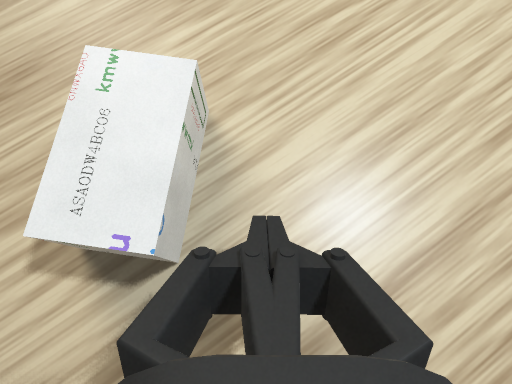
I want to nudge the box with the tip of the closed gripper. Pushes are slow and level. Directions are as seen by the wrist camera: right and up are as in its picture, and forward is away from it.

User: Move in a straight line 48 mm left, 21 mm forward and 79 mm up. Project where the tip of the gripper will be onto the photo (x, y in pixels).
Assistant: (155, 53)

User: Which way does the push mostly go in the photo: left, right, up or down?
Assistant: up

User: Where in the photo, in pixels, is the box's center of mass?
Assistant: (134, 160)

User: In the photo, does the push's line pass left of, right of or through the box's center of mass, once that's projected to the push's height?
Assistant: Right of it

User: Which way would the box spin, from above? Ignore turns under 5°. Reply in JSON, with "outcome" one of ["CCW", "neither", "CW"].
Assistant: {"outcome": "CCW"}

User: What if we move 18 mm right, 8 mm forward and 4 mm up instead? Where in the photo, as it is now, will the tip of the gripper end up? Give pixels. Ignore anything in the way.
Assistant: (310, 224)

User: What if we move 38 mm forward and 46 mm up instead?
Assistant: (263, 132)

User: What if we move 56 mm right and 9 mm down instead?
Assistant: (412, 259)
